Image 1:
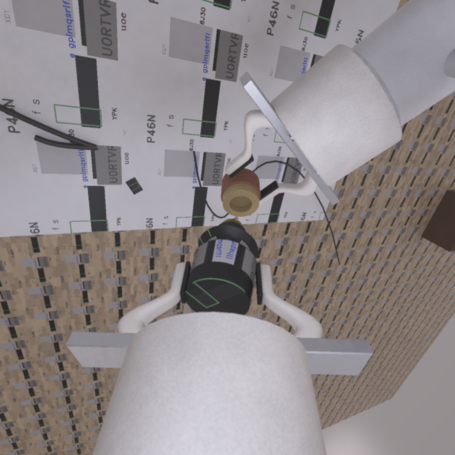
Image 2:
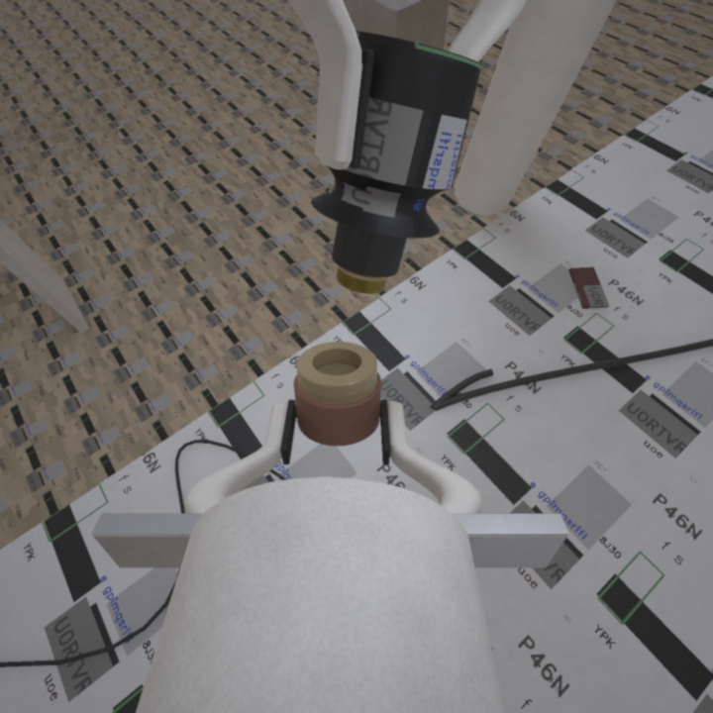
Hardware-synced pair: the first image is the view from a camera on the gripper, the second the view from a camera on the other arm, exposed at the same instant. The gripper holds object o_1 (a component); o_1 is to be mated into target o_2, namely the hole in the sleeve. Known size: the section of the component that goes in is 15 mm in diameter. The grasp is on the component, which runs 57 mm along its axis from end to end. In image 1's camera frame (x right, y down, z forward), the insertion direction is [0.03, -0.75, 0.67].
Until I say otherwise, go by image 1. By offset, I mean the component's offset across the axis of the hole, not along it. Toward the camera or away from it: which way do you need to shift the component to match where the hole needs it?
Away
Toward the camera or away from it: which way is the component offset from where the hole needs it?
Toward
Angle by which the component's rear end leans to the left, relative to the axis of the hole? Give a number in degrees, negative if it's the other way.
6
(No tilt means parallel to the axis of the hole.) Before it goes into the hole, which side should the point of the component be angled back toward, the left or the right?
It should be angled back toward the left.
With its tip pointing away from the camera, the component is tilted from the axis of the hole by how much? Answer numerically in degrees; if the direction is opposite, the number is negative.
10
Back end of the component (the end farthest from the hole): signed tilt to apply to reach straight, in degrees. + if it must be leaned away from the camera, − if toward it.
10°
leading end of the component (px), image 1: (232, 227)
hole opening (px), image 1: (240, 204)
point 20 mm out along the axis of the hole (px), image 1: (240, 225)
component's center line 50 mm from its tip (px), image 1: (219, 290)
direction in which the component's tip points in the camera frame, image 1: [0.14, -0.62, 0.77]
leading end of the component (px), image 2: (360, 282)
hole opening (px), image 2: (337, 361)
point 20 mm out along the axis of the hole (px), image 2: (335, 305)
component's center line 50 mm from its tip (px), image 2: (404, 84)
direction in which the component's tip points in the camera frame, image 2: [-0.20, 0.82, 0.54]
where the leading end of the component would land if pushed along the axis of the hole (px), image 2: (360, 359)
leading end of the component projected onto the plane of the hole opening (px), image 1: (232, 199)
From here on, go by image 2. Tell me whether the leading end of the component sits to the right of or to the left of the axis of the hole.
right
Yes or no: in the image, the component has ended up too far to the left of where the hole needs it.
No
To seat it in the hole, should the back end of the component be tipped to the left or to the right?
left
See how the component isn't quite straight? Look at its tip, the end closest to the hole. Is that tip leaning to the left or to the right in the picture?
Left
